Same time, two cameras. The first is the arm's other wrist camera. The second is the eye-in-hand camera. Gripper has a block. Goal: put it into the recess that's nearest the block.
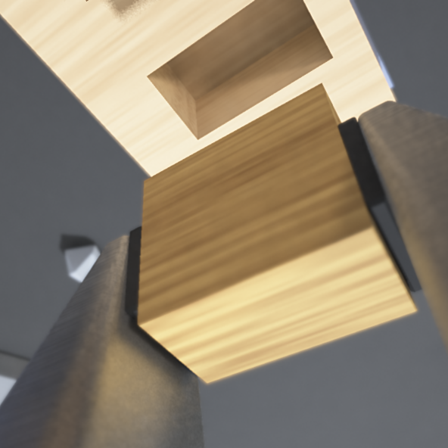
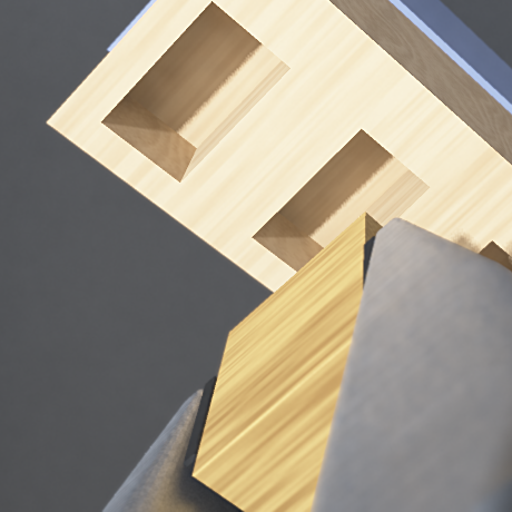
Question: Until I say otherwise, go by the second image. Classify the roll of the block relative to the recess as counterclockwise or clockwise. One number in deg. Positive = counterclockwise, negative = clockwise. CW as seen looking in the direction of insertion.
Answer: -2
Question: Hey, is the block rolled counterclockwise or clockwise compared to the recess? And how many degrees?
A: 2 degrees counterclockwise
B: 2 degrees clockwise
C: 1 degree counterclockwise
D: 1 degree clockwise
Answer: B
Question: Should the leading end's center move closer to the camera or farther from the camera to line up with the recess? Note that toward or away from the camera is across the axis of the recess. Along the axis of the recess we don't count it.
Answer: Farther
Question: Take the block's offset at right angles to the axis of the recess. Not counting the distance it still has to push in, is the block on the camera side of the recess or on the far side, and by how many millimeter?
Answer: On the camera side, 1.0 mm.
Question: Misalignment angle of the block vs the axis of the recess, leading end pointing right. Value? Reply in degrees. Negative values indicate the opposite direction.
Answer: 0
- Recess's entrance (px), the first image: (238, 67)
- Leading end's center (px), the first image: (252, 173)
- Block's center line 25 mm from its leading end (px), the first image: (272, 300)
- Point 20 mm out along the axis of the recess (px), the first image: (249, 128)
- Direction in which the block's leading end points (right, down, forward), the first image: [0.00, -0.75, 0.66]
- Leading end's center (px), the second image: (335, 304)
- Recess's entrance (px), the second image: (340, 212)
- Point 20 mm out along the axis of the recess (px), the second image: (336, 271)
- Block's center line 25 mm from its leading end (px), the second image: (327, 426)
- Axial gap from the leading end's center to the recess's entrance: 30.5 mm
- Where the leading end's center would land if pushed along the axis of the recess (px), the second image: (341, 207)
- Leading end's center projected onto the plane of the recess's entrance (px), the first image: (236, 71)
